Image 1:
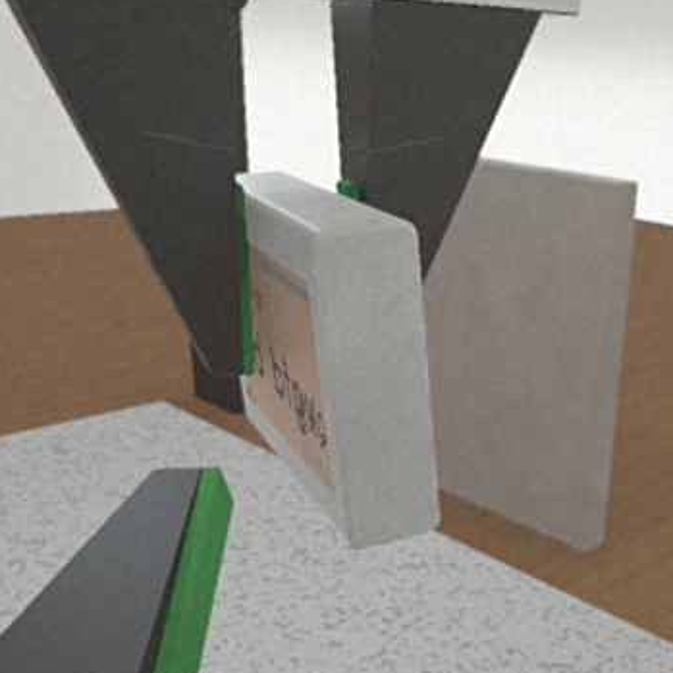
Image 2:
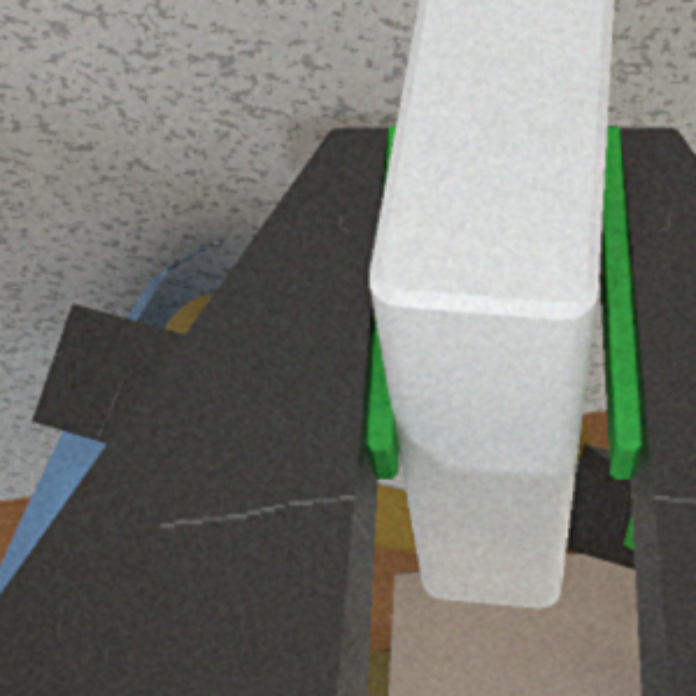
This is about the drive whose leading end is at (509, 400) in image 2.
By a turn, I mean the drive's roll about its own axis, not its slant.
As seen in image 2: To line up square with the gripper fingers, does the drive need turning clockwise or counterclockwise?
Counterclockwise
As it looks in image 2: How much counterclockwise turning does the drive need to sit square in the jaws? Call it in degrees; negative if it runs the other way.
5
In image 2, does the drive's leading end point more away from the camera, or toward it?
Away
